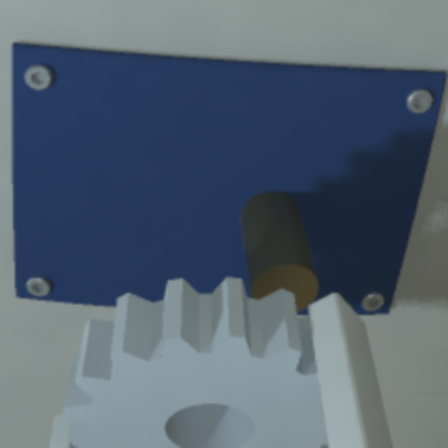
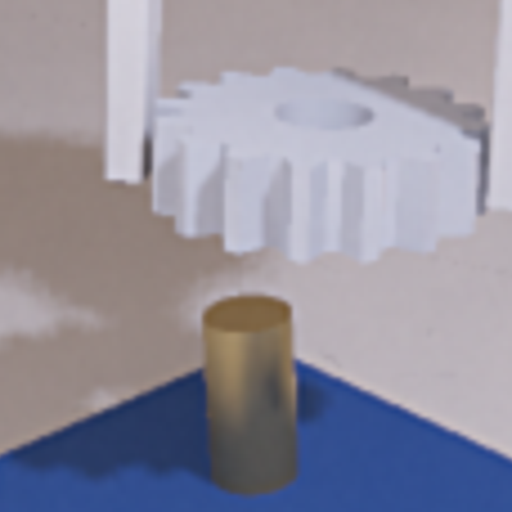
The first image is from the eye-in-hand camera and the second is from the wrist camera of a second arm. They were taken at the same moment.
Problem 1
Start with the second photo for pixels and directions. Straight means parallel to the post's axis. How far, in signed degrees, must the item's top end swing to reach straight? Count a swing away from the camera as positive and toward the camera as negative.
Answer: -2°
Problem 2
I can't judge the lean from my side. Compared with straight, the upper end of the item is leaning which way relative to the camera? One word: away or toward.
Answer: away
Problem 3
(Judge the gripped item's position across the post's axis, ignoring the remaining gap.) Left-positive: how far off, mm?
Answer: -10 mm
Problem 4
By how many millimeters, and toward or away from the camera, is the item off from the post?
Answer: 10 mm toward the camera.
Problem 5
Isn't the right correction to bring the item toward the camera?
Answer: No
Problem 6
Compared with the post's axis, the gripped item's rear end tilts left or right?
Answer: Right
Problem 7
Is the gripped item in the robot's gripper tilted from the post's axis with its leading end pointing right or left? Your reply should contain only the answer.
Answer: Left
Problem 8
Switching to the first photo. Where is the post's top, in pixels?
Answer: (284,290)
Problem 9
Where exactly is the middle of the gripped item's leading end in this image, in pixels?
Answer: (208,371)
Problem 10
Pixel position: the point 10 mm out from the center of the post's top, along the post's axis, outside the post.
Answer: (291,326)
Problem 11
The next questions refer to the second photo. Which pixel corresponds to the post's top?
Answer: (247,313)
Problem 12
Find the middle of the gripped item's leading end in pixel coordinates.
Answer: (320,200)
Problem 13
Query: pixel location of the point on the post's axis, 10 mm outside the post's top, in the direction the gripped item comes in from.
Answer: (244,247)
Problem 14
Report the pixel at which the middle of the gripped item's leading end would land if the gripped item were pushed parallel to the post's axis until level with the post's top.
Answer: (325,340)
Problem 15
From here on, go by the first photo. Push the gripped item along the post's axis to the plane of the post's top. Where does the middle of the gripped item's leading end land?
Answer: (204,294)
